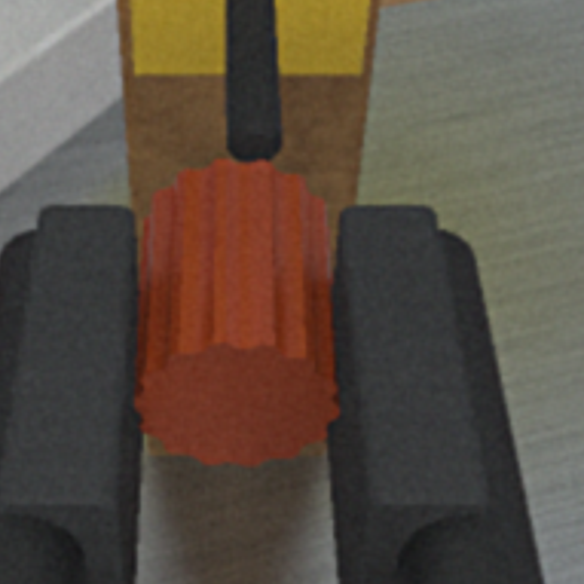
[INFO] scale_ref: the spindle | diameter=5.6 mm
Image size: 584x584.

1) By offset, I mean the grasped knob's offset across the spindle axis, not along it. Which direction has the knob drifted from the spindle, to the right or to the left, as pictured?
It has drifted to the left.
